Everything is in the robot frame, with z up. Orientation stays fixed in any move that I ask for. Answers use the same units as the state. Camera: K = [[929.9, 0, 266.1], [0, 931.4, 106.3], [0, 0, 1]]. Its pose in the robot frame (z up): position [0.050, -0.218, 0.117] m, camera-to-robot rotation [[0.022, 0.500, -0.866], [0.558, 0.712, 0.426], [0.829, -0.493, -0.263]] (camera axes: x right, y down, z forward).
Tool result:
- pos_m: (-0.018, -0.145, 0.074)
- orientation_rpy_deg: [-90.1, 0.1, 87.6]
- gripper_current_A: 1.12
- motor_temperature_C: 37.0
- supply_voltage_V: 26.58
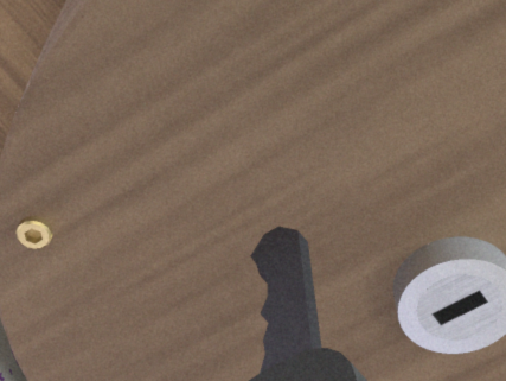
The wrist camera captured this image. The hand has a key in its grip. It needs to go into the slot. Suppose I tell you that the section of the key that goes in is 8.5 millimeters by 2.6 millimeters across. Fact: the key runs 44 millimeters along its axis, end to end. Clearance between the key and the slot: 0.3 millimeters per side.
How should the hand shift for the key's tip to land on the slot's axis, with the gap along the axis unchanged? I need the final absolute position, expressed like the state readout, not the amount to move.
(-0.018, -0.107, 0.086)
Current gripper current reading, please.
1.12 A
